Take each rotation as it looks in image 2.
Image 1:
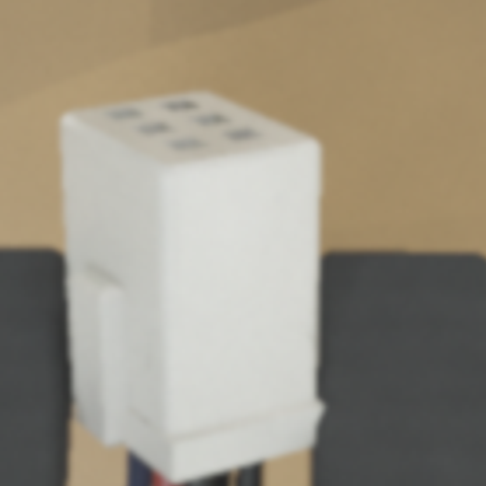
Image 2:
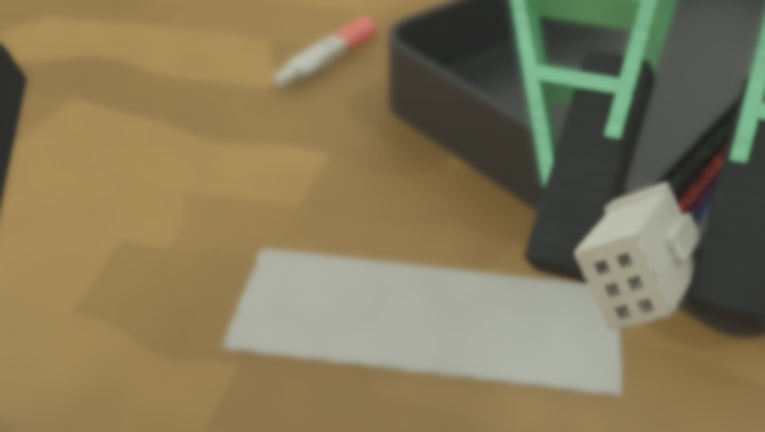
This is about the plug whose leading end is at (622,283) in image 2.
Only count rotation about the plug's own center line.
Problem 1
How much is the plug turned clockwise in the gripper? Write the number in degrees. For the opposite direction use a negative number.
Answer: -31

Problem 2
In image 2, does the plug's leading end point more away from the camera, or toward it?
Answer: toward
